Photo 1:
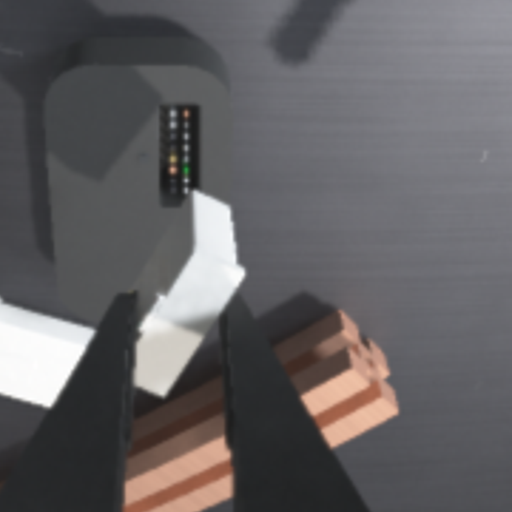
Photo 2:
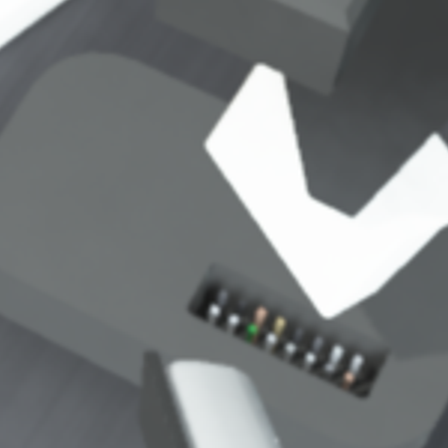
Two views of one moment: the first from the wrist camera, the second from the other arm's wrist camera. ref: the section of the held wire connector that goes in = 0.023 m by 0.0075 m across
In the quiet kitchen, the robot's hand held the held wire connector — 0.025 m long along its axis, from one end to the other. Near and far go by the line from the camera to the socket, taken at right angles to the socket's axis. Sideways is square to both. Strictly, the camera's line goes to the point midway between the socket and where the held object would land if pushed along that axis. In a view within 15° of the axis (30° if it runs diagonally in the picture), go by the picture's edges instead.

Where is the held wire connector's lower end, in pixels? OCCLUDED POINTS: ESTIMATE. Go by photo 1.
(178, 251)
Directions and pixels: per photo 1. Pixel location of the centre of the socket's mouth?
(179, 157)
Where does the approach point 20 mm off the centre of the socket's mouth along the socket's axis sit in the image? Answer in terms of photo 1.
(179, 218)
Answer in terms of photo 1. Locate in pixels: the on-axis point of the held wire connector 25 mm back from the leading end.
(178, 326)
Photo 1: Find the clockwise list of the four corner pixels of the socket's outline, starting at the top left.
(158, 104), (201, 104), (199, 207), (159, 207)
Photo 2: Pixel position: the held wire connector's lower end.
(290, 214)
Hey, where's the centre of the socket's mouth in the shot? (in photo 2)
(287, 329)
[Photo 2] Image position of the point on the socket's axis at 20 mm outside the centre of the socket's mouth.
(314, 251)
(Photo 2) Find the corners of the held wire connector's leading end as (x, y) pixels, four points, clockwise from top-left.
(203, 143), (257, 115), (379, 288), (325, 319)
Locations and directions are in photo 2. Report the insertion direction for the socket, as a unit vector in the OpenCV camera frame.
[0.02, 0.54, 0.84]
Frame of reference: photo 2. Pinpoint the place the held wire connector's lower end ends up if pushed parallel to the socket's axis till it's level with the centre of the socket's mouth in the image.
(259, 314)
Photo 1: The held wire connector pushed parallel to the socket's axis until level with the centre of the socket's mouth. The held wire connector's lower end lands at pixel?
(178, 173)
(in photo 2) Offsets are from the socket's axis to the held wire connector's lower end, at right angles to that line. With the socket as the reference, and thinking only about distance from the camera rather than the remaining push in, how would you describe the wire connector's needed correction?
Closer to the camera
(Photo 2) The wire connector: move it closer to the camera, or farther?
Closer
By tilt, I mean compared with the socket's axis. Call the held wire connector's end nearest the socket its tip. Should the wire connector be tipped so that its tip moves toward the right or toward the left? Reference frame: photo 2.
Its tip should move toward the right.
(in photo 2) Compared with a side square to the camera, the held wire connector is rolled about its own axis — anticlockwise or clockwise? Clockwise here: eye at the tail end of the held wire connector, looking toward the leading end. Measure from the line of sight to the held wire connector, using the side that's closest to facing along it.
Clockwise
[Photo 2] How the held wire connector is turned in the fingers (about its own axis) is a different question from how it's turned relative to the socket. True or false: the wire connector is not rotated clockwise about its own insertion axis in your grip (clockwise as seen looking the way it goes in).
False
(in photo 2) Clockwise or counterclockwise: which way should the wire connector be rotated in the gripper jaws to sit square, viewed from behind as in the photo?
Counterclockwise
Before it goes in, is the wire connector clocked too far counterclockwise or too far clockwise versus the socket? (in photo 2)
clockwise
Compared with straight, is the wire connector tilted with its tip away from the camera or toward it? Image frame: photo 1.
It's tilted with its tip away from the camera.
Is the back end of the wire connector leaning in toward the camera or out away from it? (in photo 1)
toward
